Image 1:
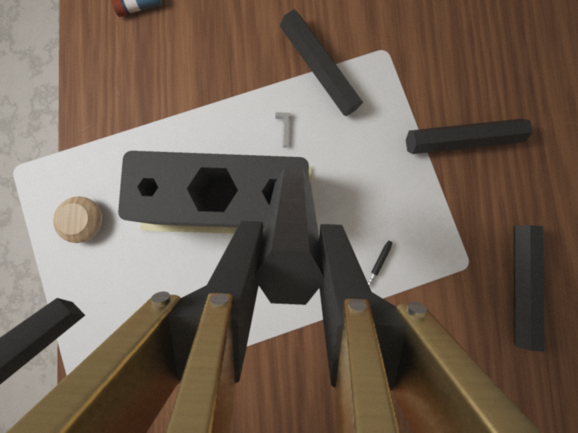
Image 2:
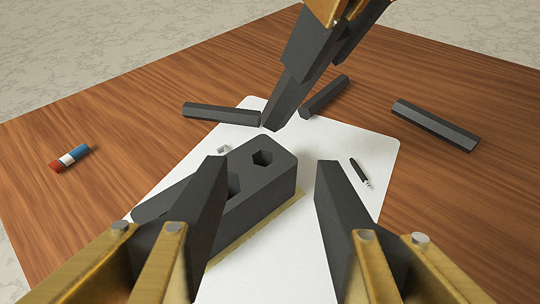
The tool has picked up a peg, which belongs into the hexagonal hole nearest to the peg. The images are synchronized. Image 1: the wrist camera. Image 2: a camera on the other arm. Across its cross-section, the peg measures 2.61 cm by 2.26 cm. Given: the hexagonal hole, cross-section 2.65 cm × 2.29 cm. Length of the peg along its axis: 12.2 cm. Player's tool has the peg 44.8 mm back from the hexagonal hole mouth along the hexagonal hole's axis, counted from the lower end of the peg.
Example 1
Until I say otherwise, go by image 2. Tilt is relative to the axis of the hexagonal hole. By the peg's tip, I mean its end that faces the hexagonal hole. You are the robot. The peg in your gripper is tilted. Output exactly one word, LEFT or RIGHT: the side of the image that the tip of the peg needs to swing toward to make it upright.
RIGHT

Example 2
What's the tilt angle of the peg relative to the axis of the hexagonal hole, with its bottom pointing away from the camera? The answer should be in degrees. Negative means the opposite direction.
22

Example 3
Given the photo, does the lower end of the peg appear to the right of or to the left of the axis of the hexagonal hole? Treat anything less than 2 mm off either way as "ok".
right

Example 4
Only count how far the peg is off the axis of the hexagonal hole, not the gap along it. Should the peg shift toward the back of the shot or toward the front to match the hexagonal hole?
Toward the front

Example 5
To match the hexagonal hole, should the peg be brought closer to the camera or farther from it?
Closer
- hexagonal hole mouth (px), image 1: (276, 191)
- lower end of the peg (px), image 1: (293, 183)
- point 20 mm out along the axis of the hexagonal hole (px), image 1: (275, 187)
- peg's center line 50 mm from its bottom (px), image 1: (292, 207)
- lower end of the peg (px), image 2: (272, 120)
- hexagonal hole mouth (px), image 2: (263, 158)
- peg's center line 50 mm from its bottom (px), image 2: (290, 92)
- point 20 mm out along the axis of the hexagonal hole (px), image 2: (262, 144)
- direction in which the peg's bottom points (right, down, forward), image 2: [-0.28, 0.37, 0.89]
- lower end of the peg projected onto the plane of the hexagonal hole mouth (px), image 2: (272, 152)
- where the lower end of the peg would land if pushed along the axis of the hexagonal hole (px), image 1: (291, 193)

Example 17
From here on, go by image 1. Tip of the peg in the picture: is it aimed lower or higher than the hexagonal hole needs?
higher

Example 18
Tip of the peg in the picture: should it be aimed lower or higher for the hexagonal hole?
lower

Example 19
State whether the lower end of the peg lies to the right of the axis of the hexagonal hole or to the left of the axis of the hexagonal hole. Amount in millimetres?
right, 13.2 mm

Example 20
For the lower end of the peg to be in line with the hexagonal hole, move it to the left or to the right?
left
